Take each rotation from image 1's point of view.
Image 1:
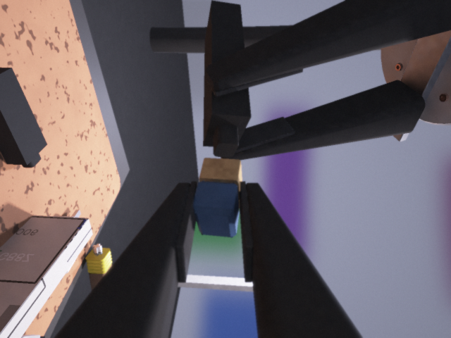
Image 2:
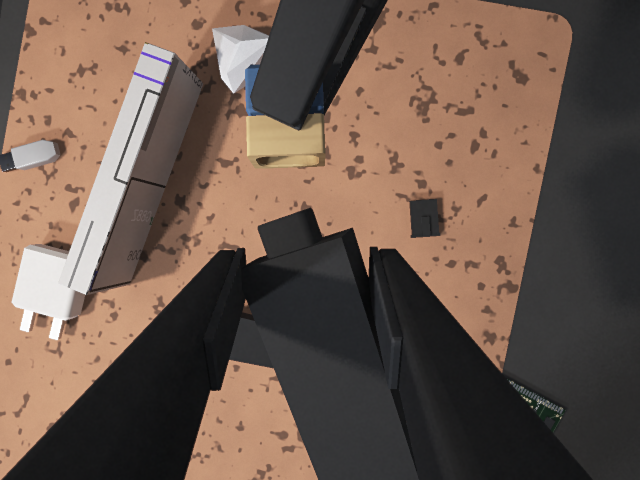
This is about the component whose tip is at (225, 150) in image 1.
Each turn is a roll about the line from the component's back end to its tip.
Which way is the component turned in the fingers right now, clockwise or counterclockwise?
Clockwise
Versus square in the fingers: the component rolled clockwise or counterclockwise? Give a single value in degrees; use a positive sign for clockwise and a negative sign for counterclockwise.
15
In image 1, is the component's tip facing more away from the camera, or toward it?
Toward
